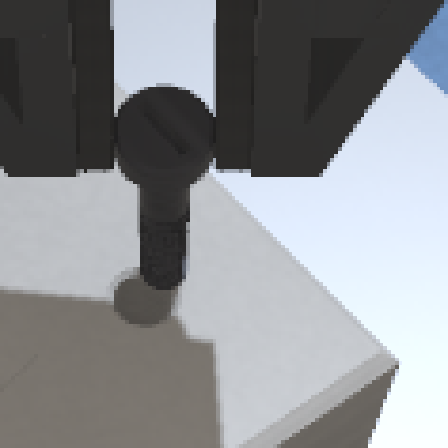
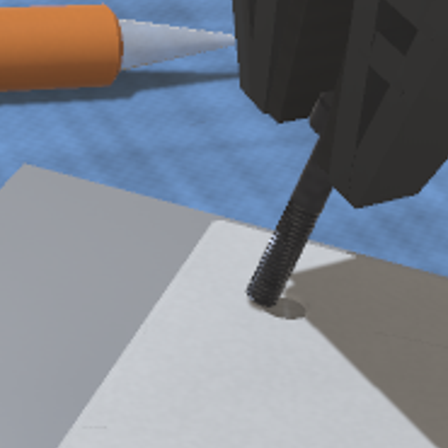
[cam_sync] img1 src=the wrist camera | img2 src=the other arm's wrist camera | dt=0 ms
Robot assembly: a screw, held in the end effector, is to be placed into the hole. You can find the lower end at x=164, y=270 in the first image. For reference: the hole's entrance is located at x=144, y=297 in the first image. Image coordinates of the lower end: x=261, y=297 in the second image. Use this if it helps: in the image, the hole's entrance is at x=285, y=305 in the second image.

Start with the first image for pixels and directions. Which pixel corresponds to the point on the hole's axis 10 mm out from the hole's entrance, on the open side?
x=165, y=199
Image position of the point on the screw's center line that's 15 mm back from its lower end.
x=164, y=161
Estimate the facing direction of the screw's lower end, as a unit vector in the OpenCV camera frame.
[0.00, 0.38, 0.93]
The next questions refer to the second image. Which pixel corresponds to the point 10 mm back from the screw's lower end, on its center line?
x=307, y=201
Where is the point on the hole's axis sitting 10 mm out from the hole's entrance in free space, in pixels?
x=304, y=203
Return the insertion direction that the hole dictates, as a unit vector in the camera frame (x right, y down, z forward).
[-0.11, 0.80, 0.58]
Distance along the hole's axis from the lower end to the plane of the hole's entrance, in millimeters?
0.5 mm
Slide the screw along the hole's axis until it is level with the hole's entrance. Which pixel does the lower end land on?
x=260, y=302
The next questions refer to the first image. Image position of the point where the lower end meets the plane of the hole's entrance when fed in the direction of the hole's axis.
x=163, y=274
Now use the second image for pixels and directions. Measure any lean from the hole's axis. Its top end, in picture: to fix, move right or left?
left
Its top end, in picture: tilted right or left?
right
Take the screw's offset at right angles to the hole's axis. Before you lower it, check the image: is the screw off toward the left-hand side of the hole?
Yes
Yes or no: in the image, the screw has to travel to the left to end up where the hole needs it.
No
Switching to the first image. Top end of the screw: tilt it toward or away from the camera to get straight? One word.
away
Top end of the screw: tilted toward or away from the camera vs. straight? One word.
toward
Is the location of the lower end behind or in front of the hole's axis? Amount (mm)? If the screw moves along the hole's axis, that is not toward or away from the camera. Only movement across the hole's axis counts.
Behind, 2.0 mm
